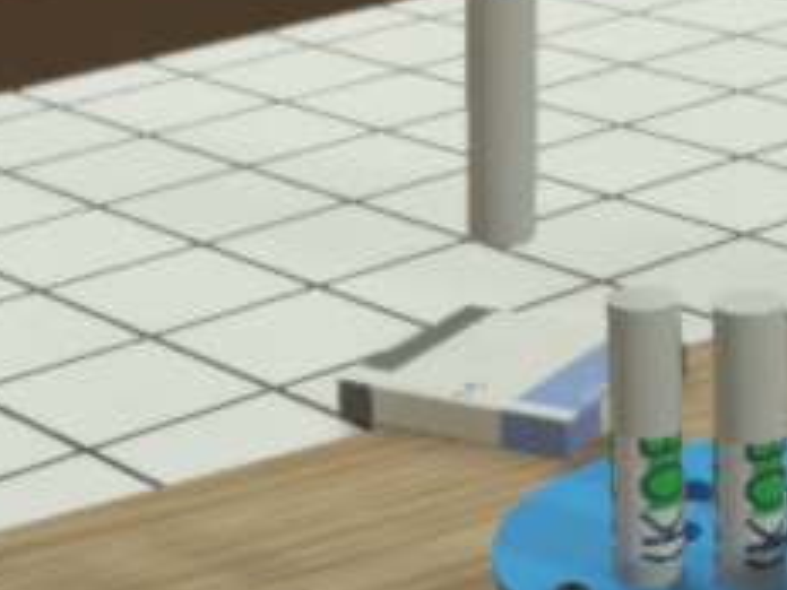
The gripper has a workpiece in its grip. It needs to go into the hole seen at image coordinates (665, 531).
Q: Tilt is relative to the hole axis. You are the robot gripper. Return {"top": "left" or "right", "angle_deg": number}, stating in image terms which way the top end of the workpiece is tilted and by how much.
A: {"top": "right", "angle_deg": 2}
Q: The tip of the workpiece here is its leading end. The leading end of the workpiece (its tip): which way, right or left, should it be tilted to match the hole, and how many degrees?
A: Right, 2°
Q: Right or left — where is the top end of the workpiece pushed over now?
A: It is pushed over to the right.
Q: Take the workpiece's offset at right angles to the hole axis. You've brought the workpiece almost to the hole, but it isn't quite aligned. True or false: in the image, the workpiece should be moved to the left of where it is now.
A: False
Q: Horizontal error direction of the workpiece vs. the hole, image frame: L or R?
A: L
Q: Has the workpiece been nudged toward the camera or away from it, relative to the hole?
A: Away from it
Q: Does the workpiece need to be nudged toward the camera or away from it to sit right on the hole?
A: Toward it
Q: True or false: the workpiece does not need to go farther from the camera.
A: True
